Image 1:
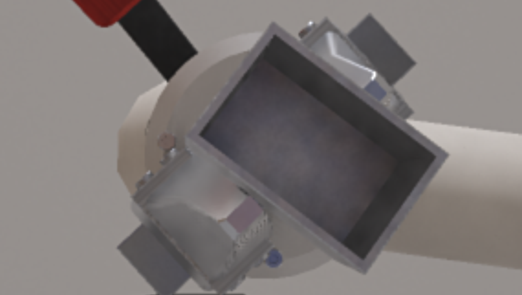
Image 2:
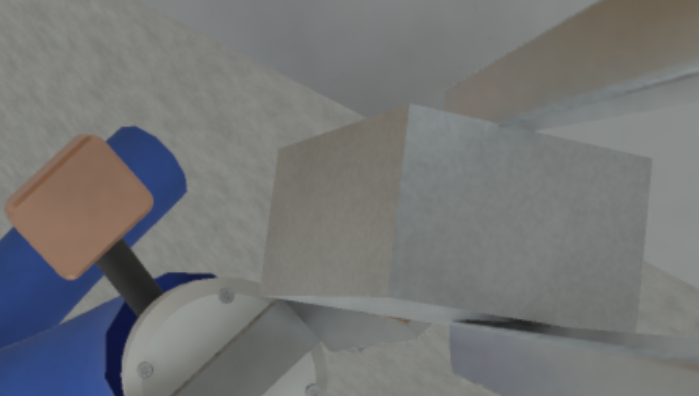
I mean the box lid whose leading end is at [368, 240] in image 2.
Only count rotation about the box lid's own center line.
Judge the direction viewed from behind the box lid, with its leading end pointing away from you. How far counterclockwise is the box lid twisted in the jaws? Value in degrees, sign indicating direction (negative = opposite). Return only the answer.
-10
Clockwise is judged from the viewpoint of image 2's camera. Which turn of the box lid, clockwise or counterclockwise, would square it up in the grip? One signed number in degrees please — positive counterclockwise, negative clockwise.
+10
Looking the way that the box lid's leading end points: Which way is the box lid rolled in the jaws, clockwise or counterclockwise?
Clockwise
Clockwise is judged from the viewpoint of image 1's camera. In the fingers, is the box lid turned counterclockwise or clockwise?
Counterclockwise
